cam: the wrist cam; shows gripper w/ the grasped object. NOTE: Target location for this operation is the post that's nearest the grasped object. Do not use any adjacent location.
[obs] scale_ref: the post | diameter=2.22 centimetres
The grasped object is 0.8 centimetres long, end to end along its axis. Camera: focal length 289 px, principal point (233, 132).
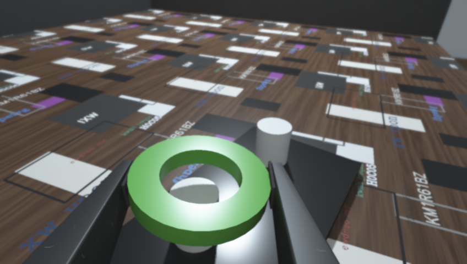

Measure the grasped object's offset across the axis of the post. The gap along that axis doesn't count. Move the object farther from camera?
Yes

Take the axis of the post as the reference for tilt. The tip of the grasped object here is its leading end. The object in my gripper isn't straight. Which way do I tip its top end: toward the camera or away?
Away from the camera.

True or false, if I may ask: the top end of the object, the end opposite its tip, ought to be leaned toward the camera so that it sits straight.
False

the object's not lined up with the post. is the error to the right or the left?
to the right

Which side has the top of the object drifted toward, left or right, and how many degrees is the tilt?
Right, 5°

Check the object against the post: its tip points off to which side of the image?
Left

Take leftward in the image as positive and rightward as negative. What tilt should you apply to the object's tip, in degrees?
-5°
